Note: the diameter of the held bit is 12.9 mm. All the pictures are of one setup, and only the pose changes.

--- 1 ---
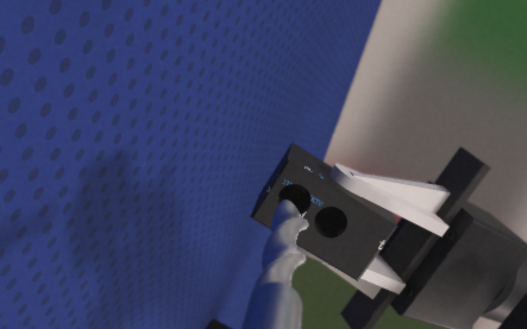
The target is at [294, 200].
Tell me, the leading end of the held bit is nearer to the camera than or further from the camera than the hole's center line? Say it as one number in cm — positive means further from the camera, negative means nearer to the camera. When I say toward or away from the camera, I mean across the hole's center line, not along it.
0.00
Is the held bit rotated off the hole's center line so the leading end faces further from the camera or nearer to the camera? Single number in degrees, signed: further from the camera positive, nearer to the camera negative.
0
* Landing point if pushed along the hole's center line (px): [294, 200]
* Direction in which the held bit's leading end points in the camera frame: [-0.01, -0.31, 0.95]

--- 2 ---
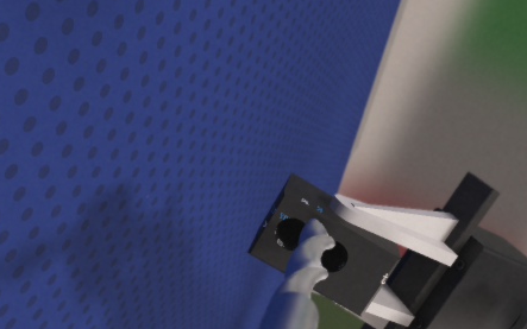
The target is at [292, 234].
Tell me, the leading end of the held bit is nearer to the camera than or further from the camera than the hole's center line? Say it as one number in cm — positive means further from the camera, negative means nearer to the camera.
-0.49
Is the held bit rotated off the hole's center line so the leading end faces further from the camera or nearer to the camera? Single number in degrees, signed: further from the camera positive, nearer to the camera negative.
+1
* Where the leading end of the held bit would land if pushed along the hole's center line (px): [320, 227]
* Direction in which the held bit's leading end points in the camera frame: [0.07, -0.25, 0.97]
